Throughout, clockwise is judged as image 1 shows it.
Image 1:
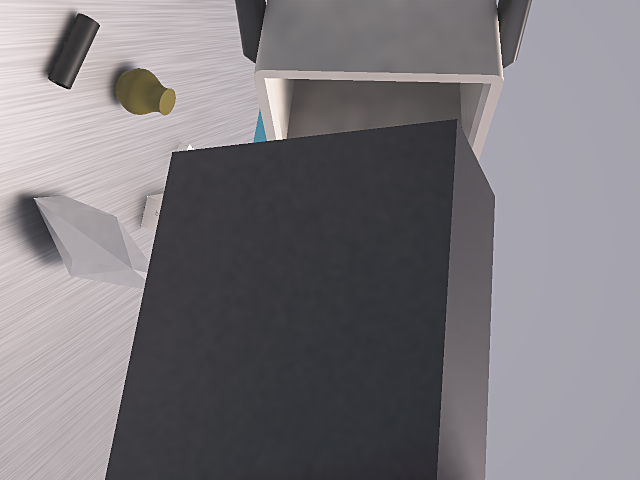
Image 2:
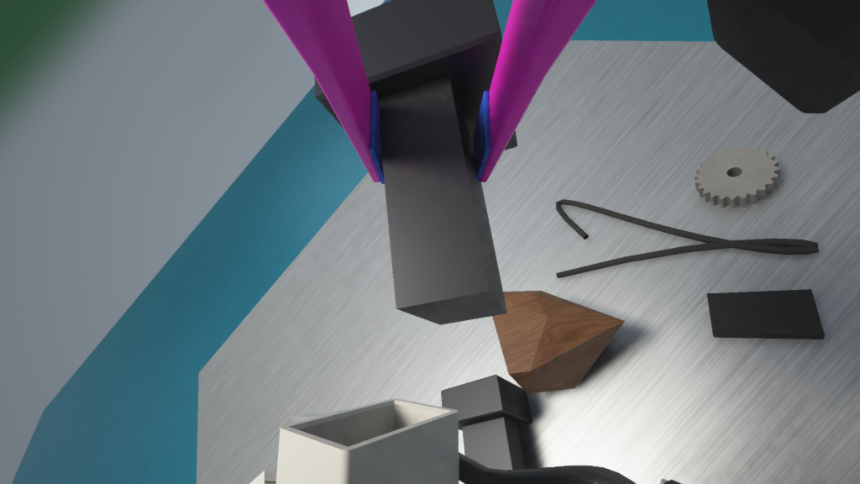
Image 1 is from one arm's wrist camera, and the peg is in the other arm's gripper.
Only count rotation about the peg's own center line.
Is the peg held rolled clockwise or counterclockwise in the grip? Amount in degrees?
17° clockwise
